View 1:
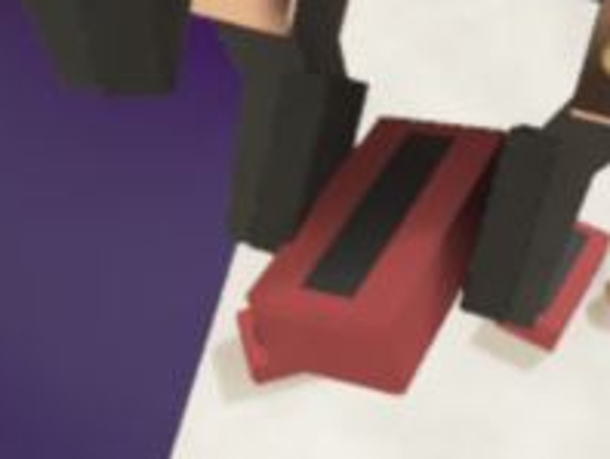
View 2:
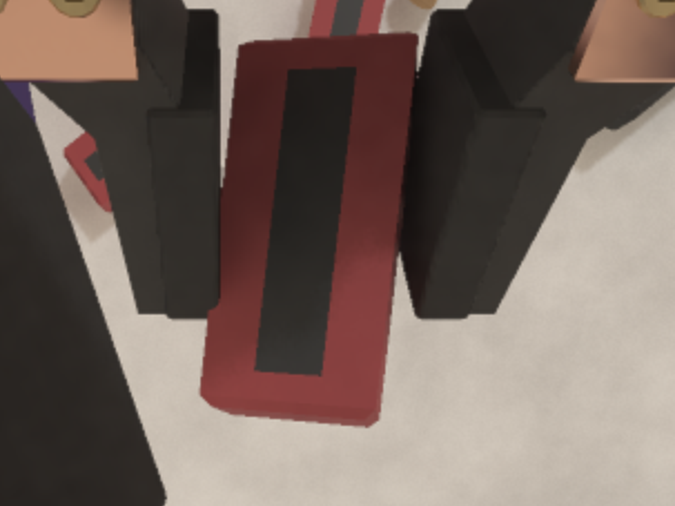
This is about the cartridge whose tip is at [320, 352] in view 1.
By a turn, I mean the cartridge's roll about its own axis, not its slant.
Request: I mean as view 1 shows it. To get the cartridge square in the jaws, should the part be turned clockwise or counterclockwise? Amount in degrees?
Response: 15° clockwise
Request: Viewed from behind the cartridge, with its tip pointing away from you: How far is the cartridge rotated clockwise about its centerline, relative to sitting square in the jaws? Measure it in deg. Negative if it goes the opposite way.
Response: 15
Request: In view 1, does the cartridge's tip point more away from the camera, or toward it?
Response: Toward
